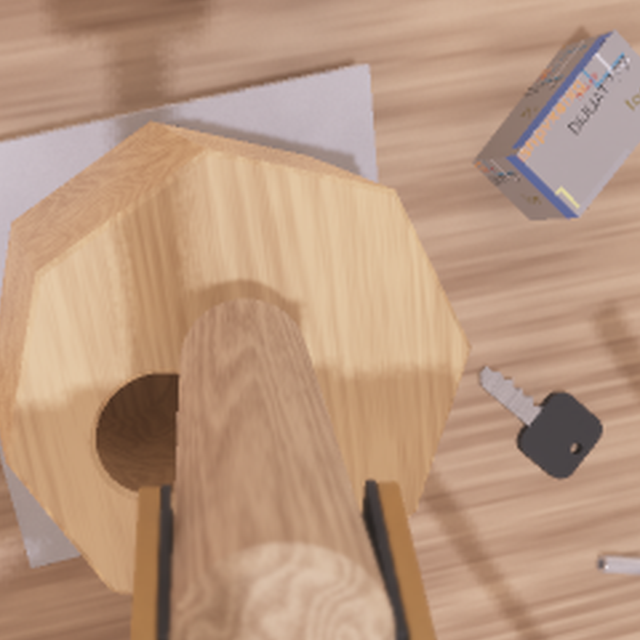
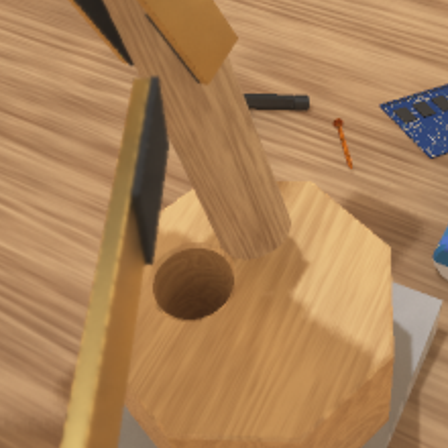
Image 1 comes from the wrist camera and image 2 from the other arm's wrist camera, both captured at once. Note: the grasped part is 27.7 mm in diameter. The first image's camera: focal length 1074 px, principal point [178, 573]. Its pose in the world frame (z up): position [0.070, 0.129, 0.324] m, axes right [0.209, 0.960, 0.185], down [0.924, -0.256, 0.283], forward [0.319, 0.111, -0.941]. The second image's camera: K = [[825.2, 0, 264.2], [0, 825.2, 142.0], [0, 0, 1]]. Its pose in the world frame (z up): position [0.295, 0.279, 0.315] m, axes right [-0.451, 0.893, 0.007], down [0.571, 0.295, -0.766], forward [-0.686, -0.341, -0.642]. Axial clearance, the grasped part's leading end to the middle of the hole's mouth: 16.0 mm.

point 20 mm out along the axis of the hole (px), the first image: [180, 469]
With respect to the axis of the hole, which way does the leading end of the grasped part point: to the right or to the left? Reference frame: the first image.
right
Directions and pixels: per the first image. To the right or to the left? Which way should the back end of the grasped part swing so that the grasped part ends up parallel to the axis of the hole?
right
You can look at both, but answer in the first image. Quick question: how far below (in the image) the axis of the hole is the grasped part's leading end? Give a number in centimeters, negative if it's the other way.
-2.31
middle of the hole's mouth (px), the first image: [161, 438]
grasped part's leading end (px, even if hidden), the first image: [243, 359]
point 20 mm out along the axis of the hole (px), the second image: [184, 252]
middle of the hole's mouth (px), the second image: [192, 280]
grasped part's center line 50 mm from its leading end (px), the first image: [254, 443]
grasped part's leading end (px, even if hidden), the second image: [256, 233]
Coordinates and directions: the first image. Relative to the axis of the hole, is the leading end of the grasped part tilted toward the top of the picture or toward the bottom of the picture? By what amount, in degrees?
0°
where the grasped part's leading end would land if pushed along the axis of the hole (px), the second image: [259, 255]
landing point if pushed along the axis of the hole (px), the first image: [224, 339]
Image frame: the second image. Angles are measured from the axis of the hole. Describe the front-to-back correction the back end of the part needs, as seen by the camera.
Leaning toward the camera
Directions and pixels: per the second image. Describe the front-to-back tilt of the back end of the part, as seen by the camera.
Leaning away from the camera
